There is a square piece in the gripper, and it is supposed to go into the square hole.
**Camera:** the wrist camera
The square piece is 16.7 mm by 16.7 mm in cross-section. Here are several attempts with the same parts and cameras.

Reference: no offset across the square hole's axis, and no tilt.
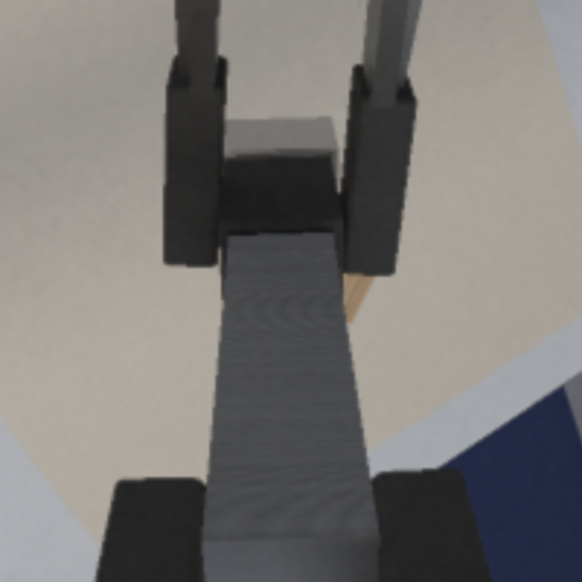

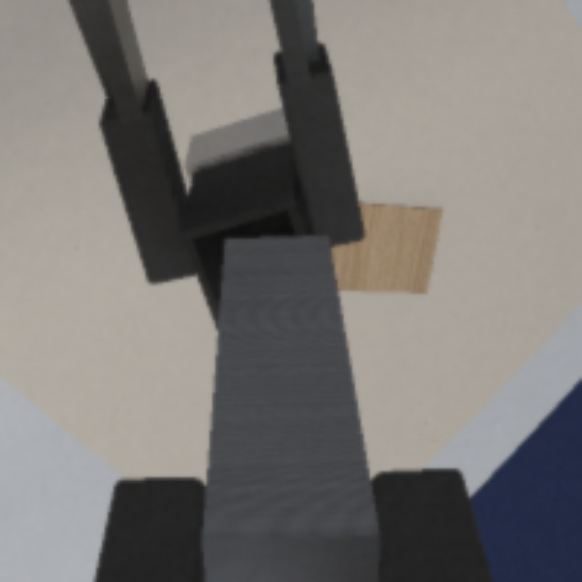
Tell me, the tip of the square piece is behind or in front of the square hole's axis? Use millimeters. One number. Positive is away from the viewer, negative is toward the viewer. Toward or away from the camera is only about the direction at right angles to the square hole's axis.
-1.0
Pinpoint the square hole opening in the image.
(255, 269)
